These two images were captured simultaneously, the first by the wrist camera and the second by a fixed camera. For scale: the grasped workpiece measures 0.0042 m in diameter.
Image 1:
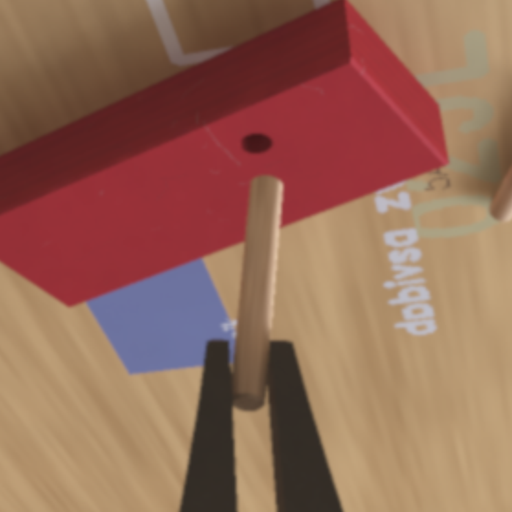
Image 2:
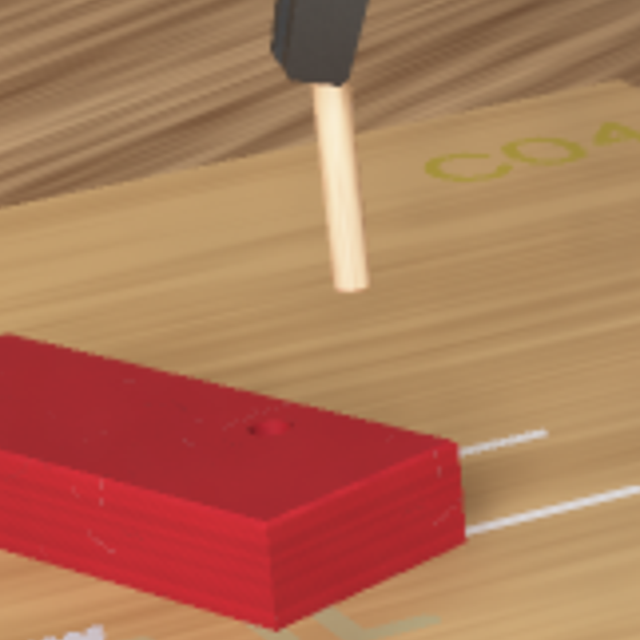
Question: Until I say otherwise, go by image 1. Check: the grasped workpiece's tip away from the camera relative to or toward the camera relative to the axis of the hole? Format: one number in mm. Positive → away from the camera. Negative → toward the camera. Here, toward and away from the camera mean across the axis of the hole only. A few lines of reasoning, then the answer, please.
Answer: Image 1: tip at [266, 182], hole at [256, 143]
Image 2: tip at [353, 289], hole at [269, 428]
Let g be the gap along the axis, d the offset away from image 1's camera, and s the offset to the right in image 1
s ≈ 1.1 mm
In image 1 it looks 5.2 mm out along the axis: 0.79 g + 0.61 d = 5.2
In image 2 it looks 10.4 mm across the axis (right is positive): -0.98 d + 0.22 s = 10.4
Solving: g = 14.6 mm, d = -10.4 mm
So: -10.4
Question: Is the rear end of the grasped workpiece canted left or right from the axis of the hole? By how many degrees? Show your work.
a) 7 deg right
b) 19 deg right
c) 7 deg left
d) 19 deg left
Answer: Tip at [266, 182]
30 mm back along its center line: [247, 392]
If it were straight, that would be at [278, 394]
The difference has a component of 30.4 px left
At about 8.74 px/mm, that's 30.4 / 8.74 = 3.5 mm
Its rear end leans asin(3.5 / 30) = 7° that way, so its tip points right
So: c
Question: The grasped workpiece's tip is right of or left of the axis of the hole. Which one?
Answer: right
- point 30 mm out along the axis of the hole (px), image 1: [265, 327]
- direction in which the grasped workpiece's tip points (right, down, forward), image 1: [0.13, -0.75, 0.65]
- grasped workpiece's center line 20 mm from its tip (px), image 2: [333, 108]
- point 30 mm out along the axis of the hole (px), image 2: [244, 166]
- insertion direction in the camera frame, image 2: [0.10, 0.96, 0.26]
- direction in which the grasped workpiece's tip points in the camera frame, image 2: [0.11, 0.98, 0.15]
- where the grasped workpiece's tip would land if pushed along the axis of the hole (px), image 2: [364, 416]
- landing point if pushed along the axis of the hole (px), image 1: [262, 97]
